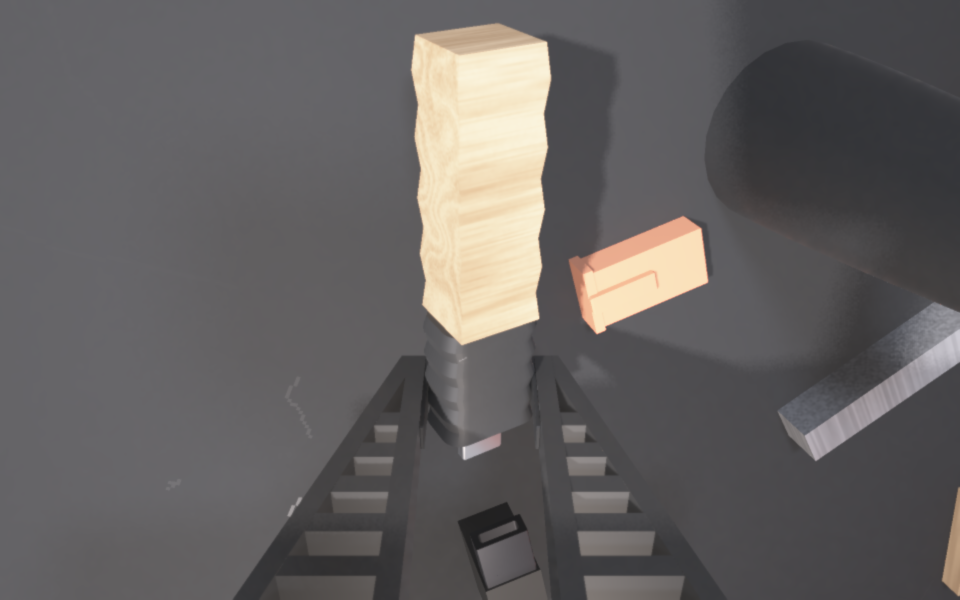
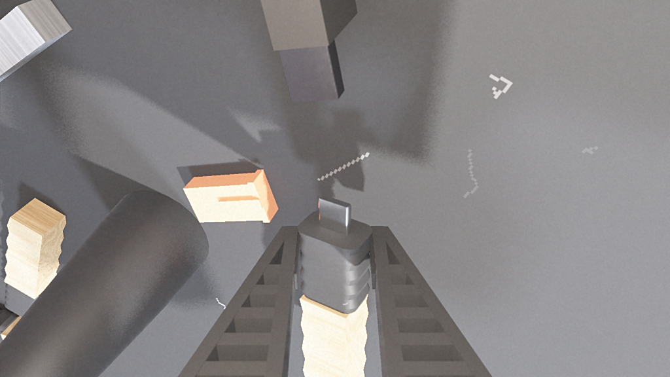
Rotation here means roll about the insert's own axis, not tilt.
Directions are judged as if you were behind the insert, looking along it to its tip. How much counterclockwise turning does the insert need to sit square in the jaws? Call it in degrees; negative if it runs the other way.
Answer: -30
